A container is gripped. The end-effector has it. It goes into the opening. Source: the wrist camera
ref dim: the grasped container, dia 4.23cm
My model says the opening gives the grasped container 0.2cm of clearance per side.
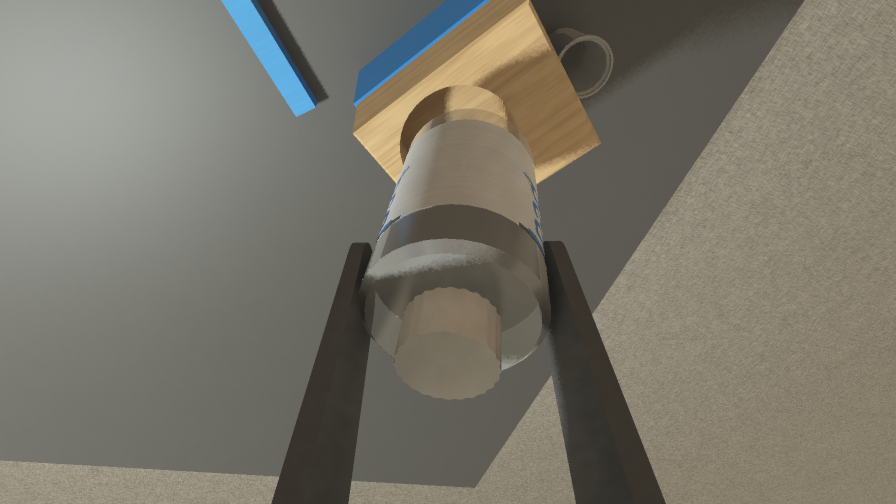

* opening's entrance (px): (459, 146)
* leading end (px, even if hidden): (469, 167)
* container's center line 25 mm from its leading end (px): (465, 207)
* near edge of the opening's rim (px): (440, 89)
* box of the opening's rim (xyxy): [399, 85, 518, 199]
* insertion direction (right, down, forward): [-0.11, -0.59, 0.80]
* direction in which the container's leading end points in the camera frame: [0.09, -0.63, 0.77]
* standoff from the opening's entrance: 25 mm
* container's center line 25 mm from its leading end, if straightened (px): (482, 204)
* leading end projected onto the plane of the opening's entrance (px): (459, 139)
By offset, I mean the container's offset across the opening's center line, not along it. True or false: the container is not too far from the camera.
True
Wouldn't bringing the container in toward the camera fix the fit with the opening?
No
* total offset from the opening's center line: 3 mm
